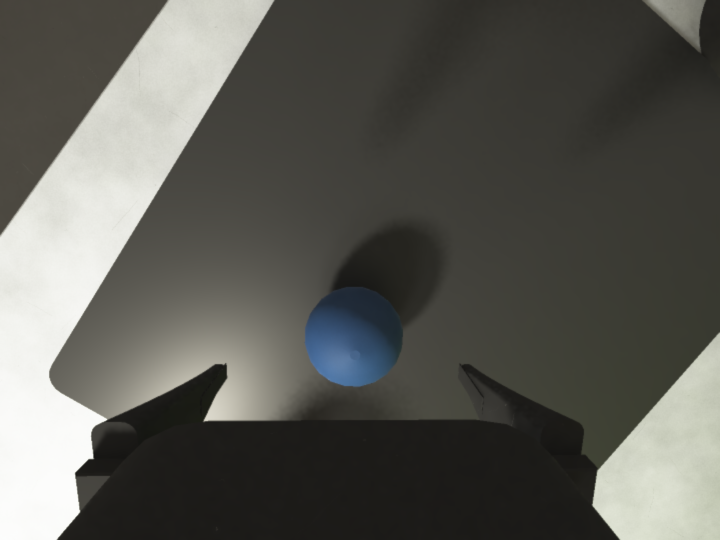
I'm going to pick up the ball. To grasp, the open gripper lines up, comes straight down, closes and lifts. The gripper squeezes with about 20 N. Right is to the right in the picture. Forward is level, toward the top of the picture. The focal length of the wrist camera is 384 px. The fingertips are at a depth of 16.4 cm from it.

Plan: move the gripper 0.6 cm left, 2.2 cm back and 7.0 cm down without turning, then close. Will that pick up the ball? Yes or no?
Yes

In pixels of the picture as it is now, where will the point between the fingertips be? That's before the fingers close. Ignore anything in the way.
[335, 354]

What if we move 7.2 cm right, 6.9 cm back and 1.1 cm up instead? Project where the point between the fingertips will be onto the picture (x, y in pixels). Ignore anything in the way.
[508, 525]

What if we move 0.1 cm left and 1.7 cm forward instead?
[342, 333]

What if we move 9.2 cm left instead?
[125, 374]

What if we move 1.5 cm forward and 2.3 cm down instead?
[343, 320]
